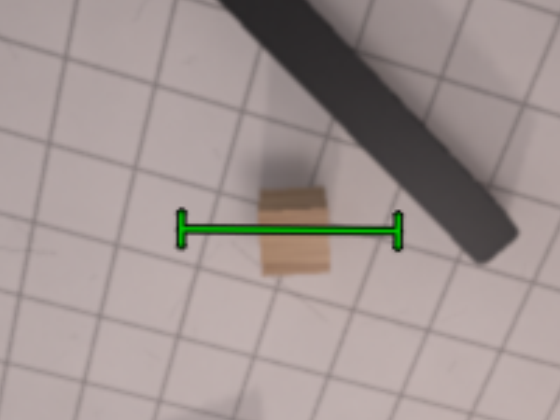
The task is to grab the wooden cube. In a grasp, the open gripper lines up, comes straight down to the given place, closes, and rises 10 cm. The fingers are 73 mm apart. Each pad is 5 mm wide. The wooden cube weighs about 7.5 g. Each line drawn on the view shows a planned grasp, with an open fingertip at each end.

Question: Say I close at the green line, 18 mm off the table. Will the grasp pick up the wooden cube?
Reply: Yes
